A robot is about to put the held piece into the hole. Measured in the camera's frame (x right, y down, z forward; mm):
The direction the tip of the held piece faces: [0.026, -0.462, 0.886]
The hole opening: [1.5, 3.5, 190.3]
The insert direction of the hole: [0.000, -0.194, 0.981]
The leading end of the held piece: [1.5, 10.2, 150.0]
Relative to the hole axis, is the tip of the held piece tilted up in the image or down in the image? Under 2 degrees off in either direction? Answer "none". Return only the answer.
up
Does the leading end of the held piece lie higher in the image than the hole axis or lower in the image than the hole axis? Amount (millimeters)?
1.2 mm higher
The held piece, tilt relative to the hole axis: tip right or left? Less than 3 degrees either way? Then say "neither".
neither
